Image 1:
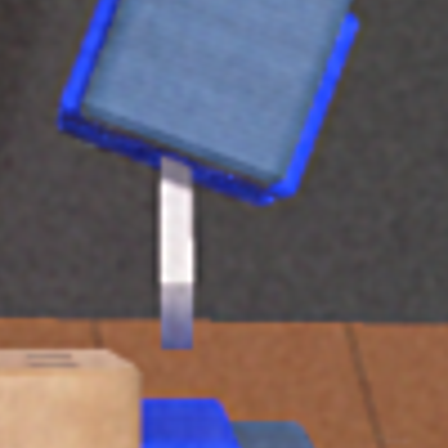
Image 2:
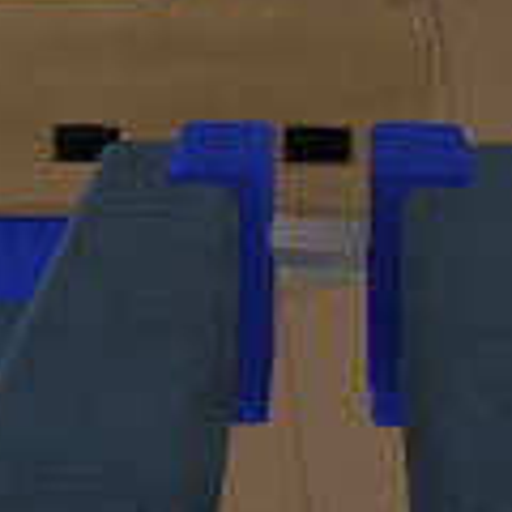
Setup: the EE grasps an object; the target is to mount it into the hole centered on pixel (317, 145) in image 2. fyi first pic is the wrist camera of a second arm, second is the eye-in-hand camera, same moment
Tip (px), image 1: (177, 349)
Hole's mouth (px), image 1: (46, 351)
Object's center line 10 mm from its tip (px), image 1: (176, 221)
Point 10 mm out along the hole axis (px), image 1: (46, 223)
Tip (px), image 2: (322, 271)
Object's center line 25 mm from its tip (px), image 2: (320, 236)
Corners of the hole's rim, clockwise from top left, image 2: (284, 126), (351, 127), (351, 164), (284, 163)
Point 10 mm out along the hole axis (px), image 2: (316, 126)
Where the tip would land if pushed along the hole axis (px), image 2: (322, 271)
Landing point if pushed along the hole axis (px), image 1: (177, 351)
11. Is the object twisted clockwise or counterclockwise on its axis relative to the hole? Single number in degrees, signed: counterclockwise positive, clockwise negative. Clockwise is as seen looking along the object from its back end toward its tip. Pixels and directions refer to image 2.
-4
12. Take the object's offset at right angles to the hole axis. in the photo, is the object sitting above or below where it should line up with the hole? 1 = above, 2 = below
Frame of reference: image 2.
2
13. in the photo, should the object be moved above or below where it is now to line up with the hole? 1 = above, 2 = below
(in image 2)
1
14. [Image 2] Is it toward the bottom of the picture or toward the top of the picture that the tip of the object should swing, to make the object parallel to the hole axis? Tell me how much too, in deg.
0°
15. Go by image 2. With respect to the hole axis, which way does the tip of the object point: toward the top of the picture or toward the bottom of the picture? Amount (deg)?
0°
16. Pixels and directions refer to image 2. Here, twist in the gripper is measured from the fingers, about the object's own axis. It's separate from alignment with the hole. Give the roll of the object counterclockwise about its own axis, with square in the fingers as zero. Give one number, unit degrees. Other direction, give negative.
-4
